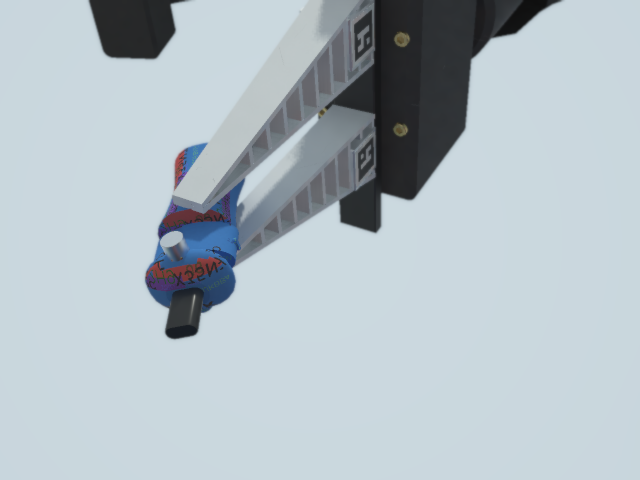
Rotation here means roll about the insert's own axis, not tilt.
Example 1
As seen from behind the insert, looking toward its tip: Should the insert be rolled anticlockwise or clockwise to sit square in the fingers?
anticlockwise
